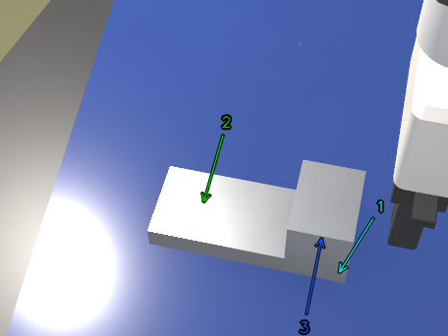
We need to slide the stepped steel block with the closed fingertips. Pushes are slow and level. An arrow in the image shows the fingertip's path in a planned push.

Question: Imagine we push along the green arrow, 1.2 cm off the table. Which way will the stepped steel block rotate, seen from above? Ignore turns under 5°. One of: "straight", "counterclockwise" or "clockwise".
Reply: counterclockwise
